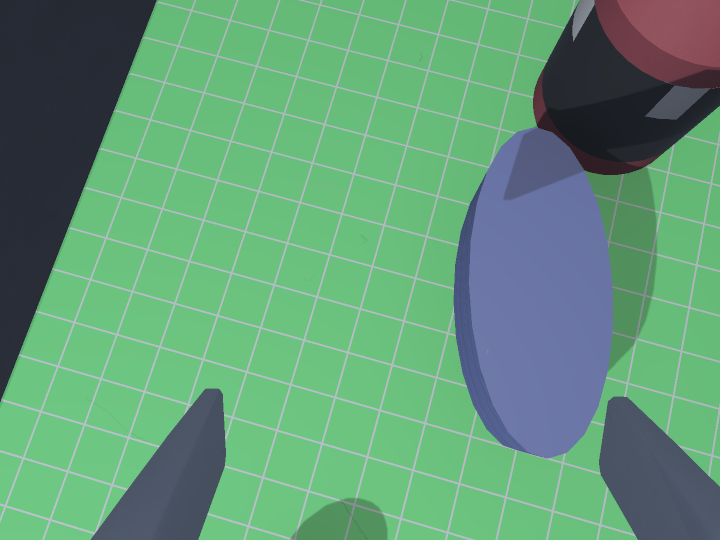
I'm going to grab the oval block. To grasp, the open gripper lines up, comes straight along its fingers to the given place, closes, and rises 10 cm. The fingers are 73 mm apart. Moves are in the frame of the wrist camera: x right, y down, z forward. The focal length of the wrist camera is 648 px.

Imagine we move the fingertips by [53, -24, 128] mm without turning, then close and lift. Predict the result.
It's held firmly, and lifts cleanly.
